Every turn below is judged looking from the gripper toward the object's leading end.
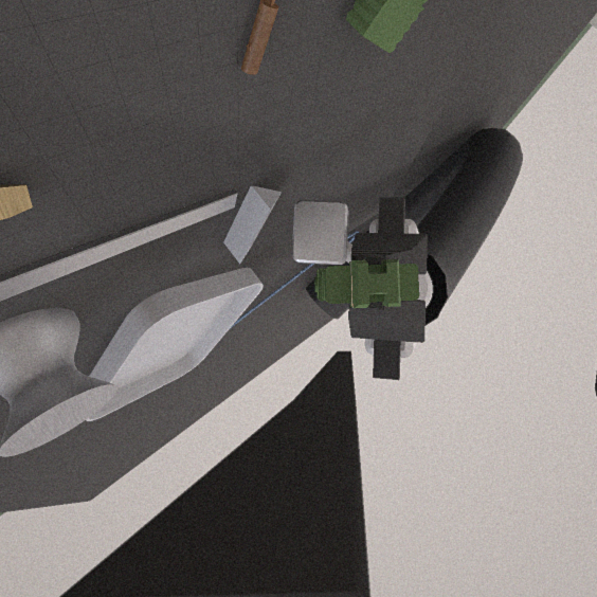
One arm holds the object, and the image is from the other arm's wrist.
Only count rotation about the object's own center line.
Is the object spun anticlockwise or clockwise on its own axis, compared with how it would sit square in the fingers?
Clockwise
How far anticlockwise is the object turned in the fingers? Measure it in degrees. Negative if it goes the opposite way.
-4.7
